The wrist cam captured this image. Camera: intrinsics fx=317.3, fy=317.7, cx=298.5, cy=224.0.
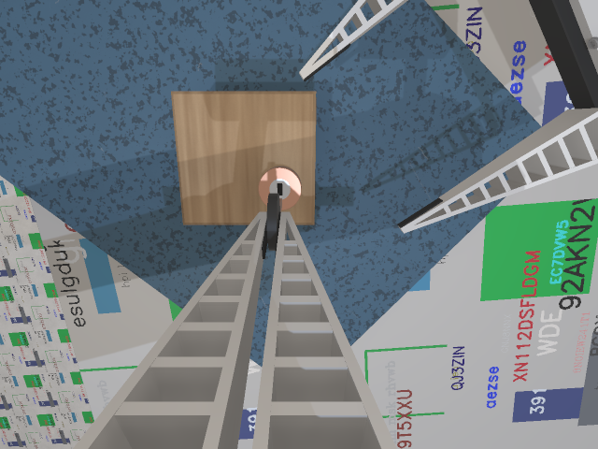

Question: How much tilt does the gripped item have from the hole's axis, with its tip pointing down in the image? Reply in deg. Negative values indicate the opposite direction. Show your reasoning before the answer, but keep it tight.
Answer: Tip at [279, 199]
50 mm back along its center line: [271, 231]
If it were straight, that would be at [271, 222]
The difference has a component of 8.4 px down in the image
At about 2.59 px/mm, that's 8.4 / 2.59 = 3.2 mm
Its back end leans asin(3.2 / 50) = 4° that way, so its tip points up in the image
Final answer: -4
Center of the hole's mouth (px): [279, 189]
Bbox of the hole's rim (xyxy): [277, 183, 282, 195]
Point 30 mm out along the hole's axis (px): [276, 197]
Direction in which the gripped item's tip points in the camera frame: [0.00, -0.31, 0.95]
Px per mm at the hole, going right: 1.7
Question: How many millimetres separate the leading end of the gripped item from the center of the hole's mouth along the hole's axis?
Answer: Hard to tell when looking along the axis: roughly 18 to 38 mm. A look from the side would settle it.
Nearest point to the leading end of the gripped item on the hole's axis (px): [276, 196]
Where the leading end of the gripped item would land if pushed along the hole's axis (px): [282, 192]
